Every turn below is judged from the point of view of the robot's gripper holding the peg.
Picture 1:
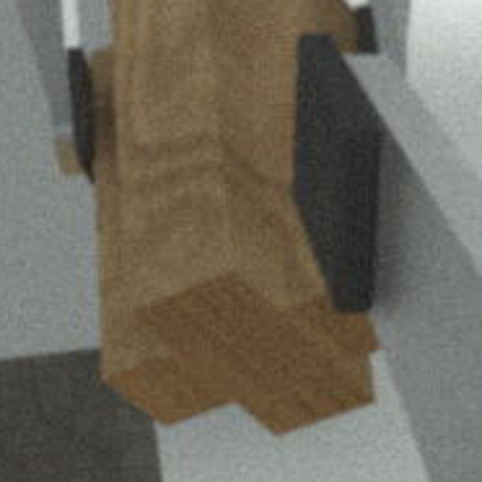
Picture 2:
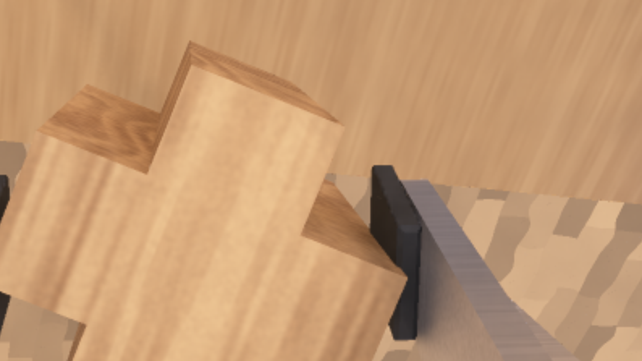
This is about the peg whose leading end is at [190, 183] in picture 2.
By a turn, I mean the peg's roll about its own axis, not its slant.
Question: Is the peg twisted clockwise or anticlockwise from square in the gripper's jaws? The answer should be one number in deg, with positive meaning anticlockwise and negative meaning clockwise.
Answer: -23.4
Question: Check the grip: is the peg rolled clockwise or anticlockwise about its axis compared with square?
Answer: Clockwise
